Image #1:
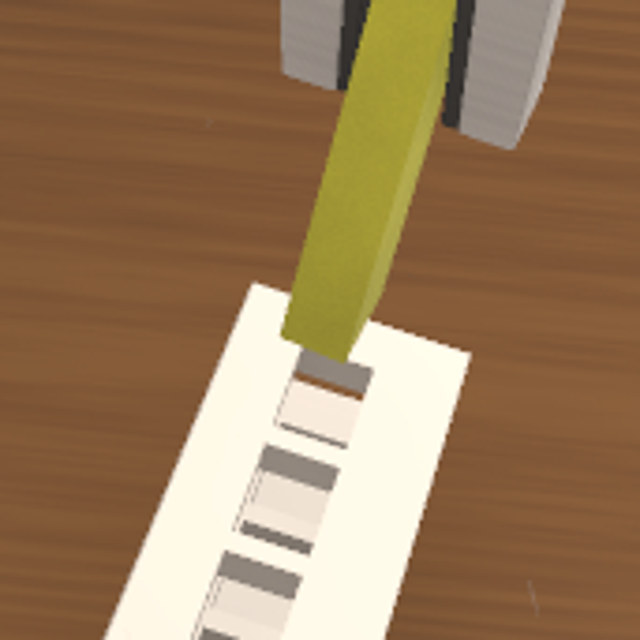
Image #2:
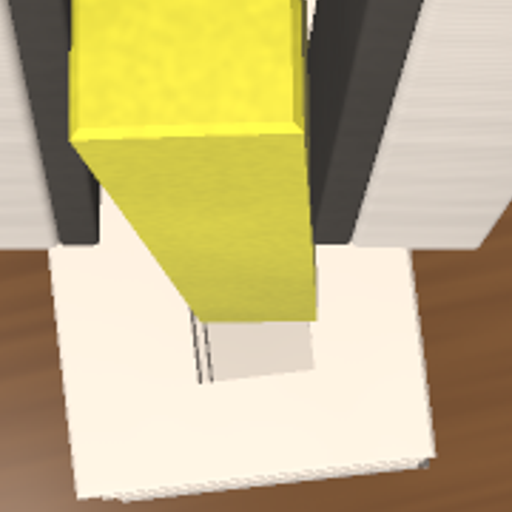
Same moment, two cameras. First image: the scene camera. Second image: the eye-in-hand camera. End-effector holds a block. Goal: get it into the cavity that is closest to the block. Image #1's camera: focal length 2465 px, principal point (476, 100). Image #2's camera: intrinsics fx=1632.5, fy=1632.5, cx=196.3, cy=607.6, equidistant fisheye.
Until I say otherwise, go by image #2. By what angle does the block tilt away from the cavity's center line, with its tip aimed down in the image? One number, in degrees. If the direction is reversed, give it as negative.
0
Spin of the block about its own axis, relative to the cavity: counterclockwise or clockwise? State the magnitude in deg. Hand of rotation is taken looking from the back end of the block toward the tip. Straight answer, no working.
Clockwise, 6°
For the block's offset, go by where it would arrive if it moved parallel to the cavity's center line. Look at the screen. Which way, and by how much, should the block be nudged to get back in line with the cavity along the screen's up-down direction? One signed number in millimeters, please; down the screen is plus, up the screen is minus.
+2.7 mm
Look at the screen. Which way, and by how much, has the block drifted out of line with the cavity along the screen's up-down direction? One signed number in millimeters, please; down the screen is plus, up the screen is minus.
-2.7 mm
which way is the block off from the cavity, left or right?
right
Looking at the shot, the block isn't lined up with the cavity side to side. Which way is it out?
Right
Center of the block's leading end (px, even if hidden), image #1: (330, 317)
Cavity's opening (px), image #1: (324, 396)
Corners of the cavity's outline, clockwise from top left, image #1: (302, 345), (374, 369), (346, 449), (271, 425)
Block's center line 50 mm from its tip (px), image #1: (401, 74)
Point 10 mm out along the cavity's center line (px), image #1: (336, 354)
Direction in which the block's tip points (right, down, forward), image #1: [-0.23, 0.73, 0.64]
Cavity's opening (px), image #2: (246, 290)
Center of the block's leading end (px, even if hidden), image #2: (257, 233)
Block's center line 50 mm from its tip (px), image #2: (221, 101)
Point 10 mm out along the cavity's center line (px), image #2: (241, 277)
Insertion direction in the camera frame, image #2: [0.08, -0.06, 0.99]
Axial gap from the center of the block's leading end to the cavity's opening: 19.9 mm
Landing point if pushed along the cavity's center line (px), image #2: (266, 265)
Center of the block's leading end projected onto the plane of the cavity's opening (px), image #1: (305, 402)
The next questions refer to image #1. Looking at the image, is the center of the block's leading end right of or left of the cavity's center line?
Left
